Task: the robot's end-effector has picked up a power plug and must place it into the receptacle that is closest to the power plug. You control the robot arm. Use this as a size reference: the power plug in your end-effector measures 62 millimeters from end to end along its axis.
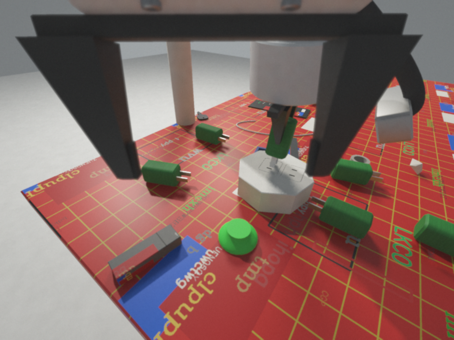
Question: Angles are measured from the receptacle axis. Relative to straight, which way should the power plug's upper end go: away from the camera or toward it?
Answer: Its upper end should go toward the camera.
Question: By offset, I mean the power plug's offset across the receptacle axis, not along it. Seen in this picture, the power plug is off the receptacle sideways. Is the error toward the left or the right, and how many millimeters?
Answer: Toward the right, 2.9 mm
